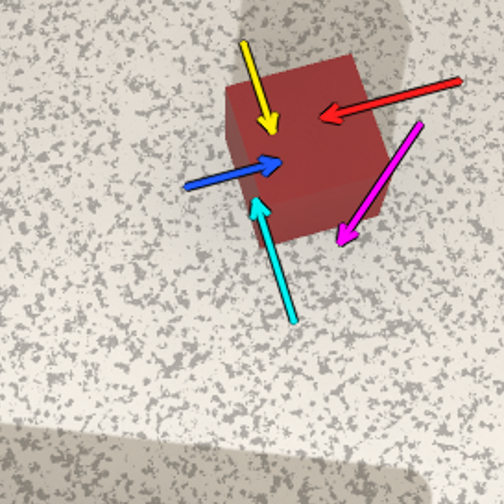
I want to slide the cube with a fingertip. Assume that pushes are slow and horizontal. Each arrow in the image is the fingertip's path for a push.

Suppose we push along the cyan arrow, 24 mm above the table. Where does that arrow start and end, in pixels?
From [294, 321] to [255, 201]

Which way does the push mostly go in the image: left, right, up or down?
up

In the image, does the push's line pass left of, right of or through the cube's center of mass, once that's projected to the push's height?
Left of it

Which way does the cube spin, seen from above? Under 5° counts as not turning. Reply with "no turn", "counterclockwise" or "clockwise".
clockwise
